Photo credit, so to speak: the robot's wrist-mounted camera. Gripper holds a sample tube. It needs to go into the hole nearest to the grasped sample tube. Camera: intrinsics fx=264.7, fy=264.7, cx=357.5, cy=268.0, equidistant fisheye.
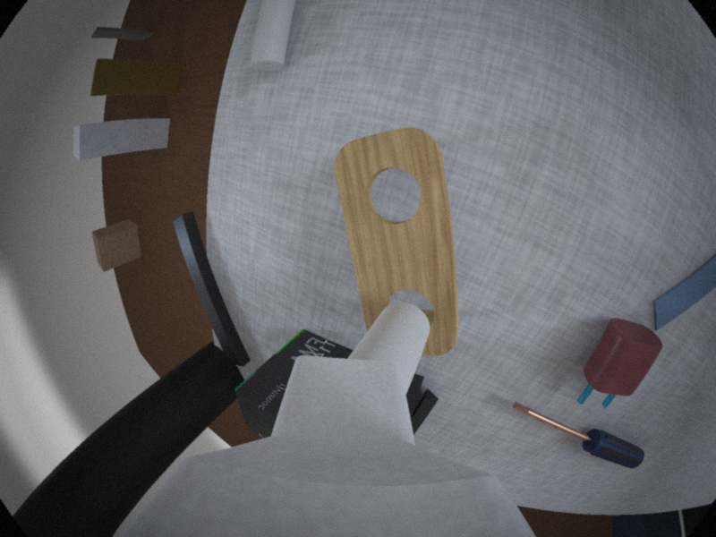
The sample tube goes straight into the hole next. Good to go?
Yes. It's lined up and straight, so push it straight in.
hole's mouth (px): x=409, y=313
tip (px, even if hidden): x=404, y=324
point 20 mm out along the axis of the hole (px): x=392, y=344
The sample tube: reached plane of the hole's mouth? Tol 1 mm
no
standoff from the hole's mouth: 7.6 mm
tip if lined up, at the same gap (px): x=403, y=324
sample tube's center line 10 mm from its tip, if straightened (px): x=396, y=340
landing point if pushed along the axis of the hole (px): x=410, y=313
